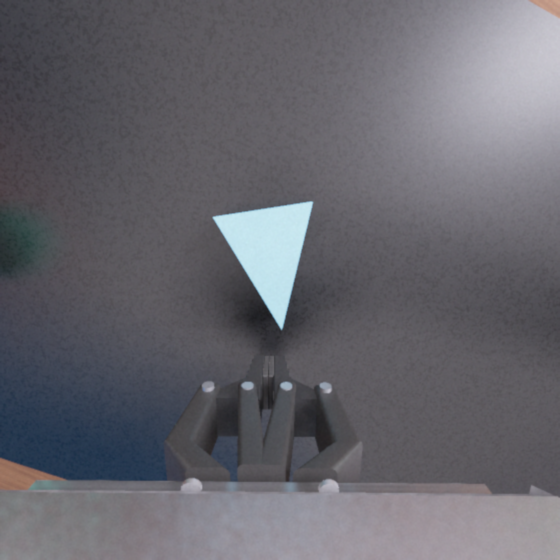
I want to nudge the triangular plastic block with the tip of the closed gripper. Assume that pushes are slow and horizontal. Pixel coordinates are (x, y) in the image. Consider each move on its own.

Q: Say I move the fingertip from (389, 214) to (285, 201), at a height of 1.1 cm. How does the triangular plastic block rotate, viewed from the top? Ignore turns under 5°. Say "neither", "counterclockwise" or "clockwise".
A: counterclockwise

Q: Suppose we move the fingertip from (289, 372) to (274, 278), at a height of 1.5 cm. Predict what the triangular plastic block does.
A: It slides along with almost no turn.

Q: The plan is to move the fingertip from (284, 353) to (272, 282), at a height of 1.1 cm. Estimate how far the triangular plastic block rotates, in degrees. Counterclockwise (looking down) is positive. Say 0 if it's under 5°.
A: 0
